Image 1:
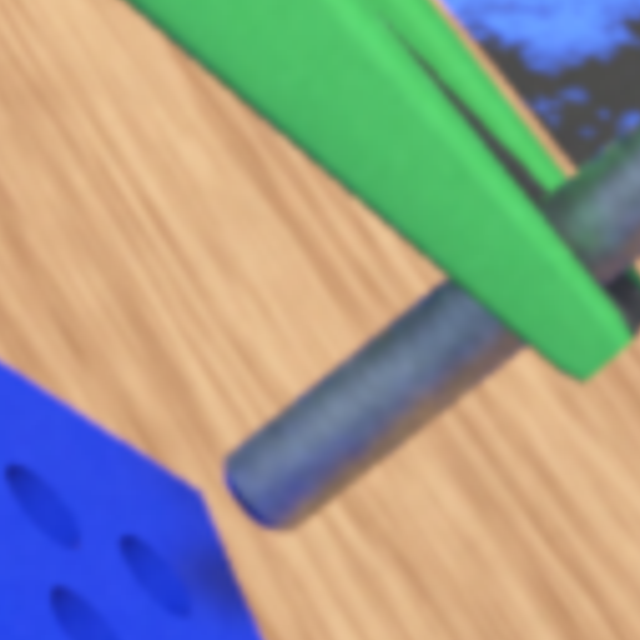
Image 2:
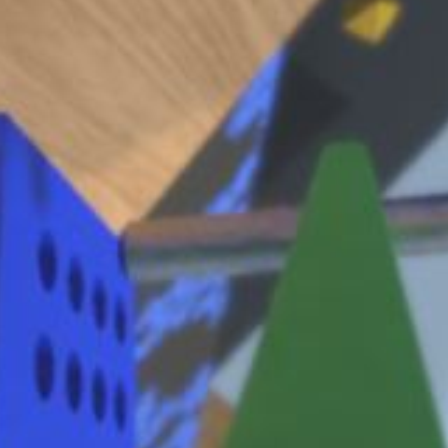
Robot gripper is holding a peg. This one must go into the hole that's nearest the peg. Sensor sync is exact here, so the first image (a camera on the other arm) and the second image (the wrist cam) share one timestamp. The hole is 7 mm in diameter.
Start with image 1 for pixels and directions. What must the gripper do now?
It's lined up and straight, so slide it straight in.
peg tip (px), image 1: (248, 501)
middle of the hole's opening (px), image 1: (156, 576)
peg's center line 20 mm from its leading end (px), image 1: (486, 311)
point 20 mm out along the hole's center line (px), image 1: (387, 391)
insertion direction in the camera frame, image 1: [-0.67, 0.62, 0.40]
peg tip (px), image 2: (122, 253)
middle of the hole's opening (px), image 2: (47, 260)
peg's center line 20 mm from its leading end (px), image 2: (306, 236)
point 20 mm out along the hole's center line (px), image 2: (231, 243)
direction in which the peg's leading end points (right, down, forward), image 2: [-1.00, 0.10, 0.02]
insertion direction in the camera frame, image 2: [-1.00, 0.10, 0.02]
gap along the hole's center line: 8.2 mm
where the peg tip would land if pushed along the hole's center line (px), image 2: (47, 260)
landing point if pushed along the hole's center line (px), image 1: (155, 575)
